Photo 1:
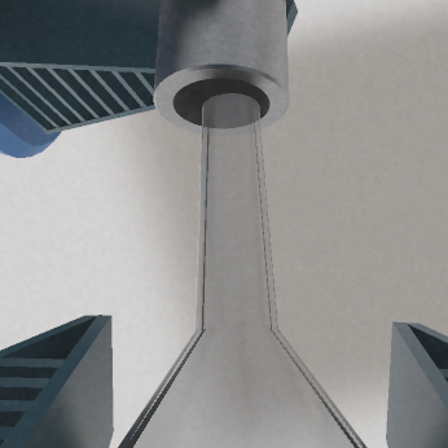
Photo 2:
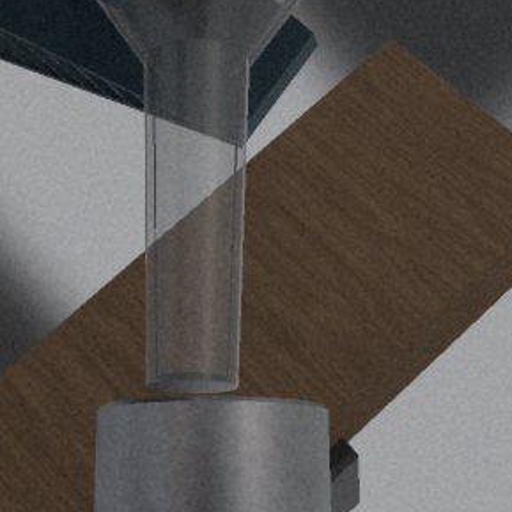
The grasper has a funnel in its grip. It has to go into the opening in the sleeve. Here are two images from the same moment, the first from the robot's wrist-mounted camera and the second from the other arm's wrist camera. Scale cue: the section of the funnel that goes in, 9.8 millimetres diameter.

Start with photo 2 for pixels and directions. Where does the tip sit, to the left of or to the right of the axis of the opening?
left
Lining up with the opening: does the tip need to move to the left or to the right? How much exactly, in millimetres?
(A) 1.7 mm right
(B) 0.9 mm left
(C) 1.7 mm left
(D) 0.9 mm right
A
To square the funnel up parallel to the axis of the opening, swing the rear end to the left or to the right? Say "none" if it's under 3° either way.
none
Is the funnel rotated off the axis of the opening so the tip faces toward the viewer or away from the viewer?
toward
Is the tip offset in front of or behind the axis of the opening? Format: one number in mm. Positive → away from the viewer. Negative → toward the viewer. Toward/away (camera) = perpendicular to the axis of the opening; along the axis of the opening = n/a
2.0
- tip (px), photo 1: [230, 108]
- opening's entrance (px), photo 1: [221, 104]
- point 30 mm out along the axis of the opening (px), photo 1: [217, 317]
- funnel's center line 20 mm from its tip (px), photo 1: [234, 247]
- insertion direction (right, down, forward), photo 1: [0.00, -0.87, 0.49]
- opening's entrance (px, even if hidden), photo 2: [212, 407]
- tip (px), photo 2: [192, 386]
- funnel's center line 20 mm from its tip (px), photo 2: [195, 168]
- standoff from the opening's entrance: 2.0 mm
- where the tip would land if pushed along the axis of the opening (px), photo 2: [192, 409]
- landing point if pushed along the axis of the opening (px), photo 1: [231, 96]
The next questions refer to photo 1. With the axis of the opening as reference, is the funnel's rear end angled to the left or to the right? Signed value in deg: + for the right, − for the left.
2
